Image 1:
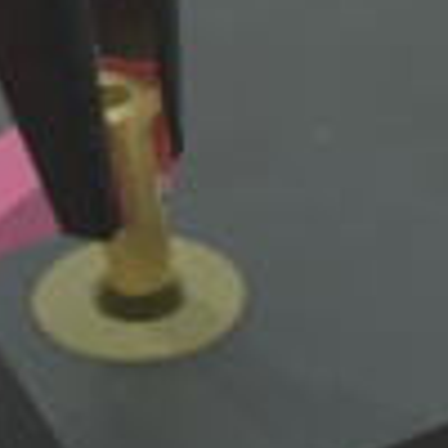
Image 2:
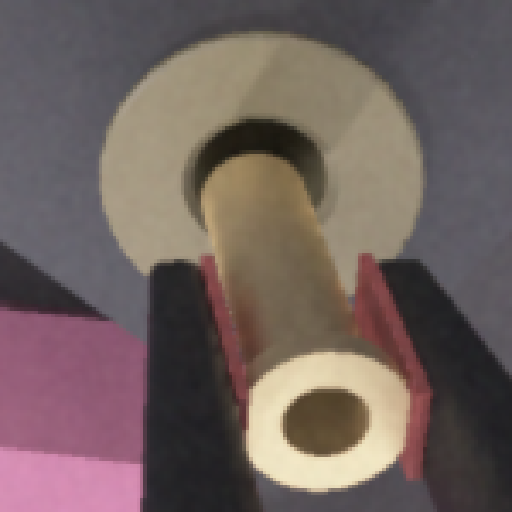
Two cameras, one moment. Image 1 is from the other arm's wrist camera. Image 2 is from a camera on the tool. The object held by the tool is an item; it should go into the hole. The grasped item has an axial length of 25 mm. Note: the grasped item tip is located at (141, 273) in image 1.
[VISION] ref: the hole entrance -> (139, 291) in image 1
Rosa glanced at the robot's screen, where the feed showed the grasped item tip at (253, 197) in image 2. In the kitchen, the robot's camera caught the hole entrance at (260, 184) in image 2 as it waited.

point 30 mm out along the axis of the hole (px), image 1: (128, 74)
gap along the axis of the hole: 2.3 mm
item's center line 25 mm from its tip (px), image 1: (107, 100)

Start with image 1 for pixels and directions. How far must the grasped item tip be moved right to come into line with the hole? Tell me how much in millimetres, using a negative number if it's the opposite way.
-0.4

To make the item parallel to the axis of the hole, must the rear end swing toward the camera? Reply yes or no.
no

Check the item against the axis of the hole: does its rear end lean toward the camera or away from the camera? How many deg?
toward, 3°

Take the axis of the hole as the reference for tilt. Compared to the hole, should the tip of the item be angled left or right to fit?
Left.

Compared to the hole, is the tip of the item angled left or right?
Right.
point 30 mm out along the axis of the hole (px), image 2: (305, 419)
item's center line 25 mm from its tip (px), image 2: (324, 417)

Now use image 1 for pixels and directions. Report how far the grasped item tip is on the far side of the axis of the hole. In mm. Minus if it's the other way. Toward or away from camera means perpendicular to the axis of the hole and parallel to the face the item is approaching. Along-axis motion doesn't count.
0.7

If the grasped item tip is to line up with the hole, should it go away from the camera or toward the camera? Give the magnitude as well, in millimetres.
toward, 0.7 mm
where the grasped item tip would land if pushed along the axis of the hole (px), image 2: (250, 183)
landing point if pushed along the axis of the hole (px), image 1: (142, 288)

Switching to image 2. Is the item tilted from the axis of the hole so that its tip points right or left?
left

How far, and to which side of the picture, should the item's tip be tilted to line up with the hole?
5° to the right
